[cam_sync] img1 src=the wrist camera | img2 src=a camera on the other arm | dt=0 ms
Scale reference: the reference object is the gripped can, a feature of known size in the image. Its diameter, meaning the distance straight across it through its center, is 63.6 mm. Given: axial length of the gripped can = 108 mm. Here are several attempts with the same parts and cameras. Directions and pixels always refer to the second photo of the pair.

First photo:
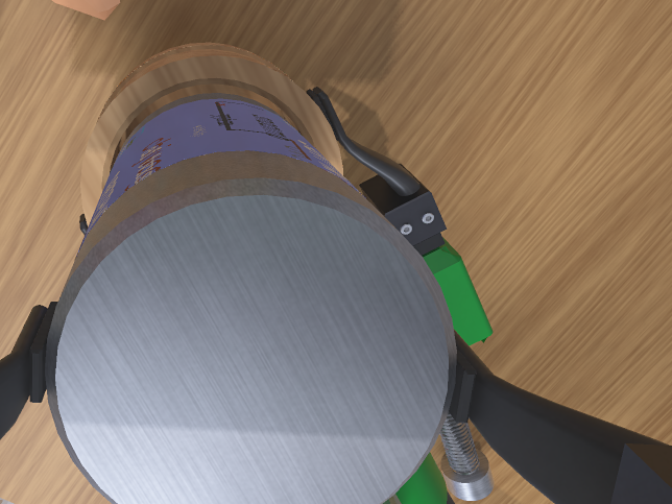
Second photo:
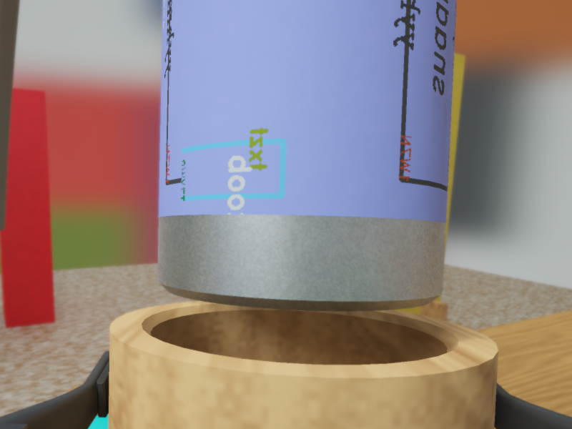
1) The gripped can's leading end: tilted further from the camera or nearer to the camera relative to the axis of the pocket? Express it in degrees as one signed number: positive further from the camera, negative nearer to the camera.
0
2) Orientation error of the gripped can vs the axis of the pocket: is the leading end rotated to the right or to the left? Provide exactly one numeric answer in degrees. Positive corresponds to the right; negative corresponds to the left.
0
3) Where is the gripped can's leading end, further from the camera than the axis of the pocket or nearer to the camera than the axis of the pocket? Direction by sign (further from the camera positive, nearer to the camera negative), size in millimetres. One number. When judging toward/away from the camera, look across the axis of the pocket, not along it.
0.0
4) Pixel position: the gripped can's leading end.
(293, 290)

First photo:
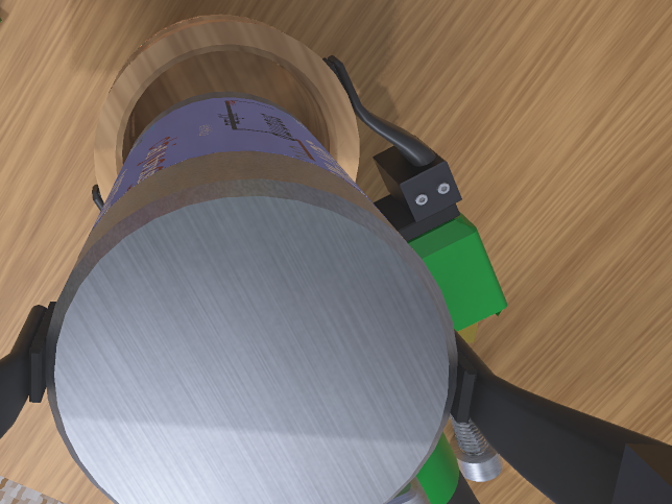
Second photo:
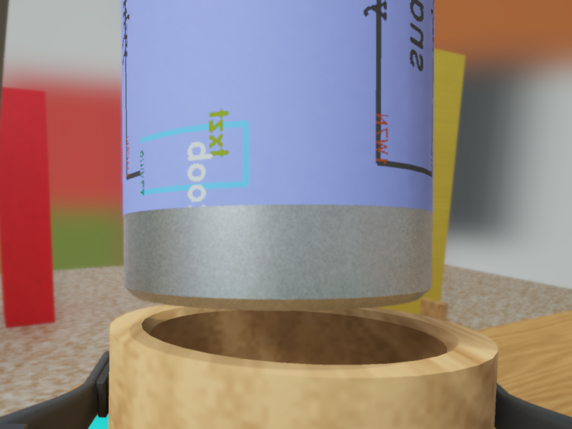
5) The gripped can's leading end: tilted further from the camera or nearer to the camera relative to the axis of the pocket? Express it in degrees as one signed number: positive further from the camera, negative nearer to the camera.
-1
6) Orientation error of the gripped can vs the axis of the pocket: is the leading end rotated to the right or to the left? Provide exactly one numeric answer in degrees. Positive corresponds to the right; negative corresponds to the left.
+2
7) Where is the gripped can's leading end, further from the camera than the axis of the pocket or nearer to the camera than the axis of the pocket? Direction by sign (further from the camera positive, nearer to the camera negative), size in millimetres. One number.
-8.5
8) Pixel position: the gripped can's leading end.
(272, 291)

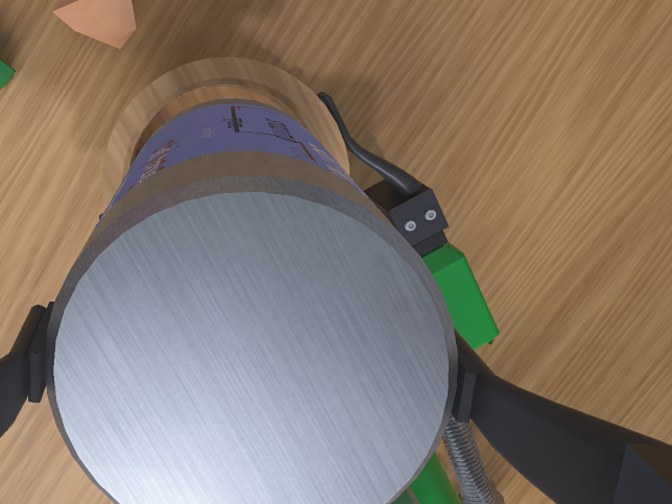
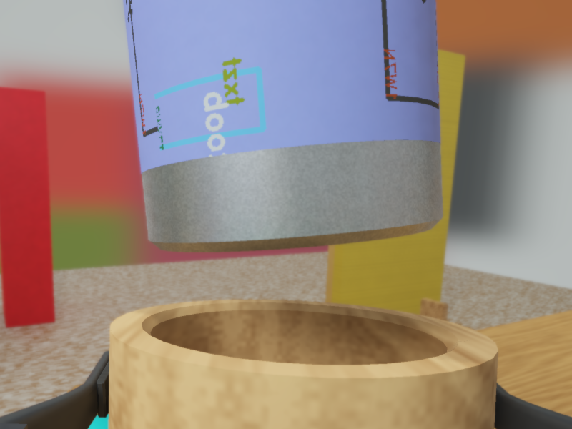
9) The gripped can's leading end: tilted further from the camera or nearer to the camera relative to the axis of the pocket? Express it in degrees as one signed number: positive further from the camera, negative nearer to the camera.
+5
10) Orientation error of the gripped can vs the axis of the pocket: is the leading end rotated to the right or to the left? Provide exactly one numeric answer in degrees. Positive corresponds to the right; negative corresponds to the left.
+6
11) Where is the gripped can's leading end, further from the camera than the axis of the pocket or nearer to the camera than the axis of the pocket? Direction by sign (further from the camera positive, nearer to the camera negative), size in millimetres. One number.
-3.0
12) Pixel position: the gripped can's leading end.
(290, 235)

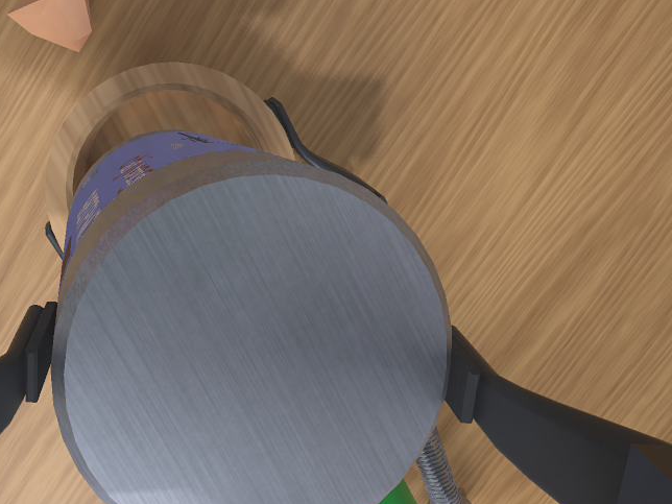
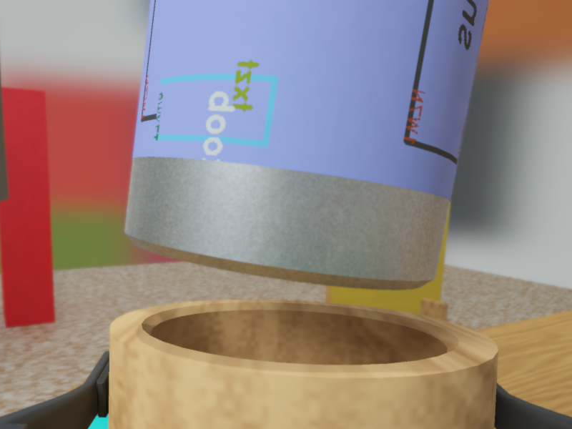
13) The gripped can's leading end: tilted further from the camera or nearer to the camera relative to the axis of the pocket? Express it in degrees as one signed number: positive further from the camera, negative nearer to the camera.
+3
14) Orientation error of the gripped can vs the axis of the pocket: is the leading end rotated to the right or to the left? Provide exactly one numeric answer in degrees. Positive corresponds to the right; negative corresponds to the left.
-7
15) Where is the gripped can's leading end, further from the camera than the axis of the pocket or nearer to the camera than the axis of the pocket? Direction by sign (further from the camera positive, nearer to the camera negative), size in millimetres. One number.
-9.9
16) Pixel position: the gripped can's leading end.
(274, 258)

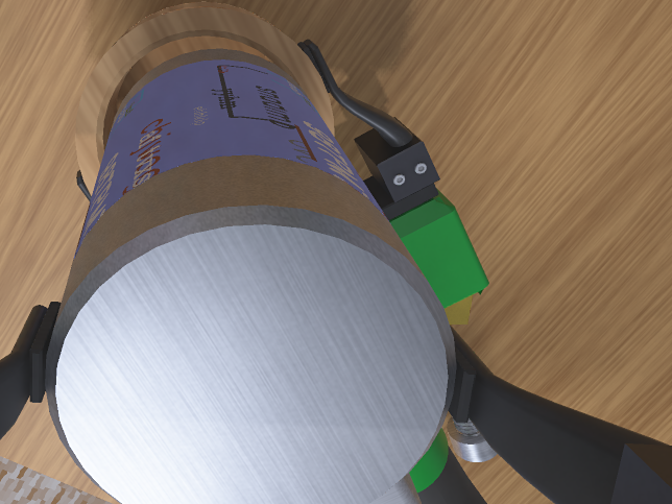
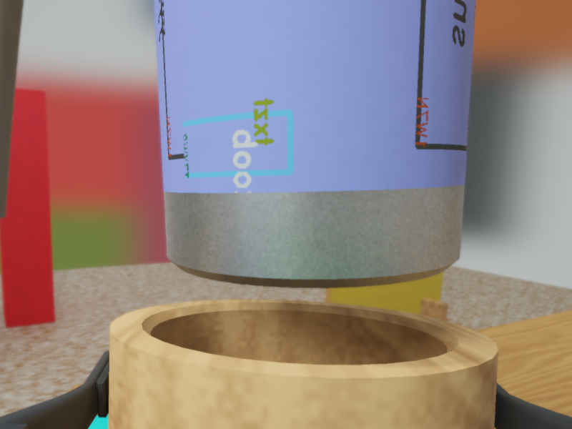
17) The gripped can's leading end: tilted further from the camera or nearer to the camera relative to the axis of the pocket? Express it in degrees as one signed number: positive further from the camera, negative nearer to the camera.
+8
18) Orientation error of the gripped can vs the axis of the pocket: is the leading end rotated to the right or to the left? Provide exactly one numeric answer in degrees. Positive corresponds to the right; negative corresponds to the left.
+2
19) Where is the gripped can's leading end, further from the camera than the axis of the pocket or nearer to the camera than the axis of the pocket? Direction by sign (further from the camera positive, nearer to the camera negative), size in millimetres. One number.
-1.4
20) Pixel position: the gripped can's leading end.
(306, 257)
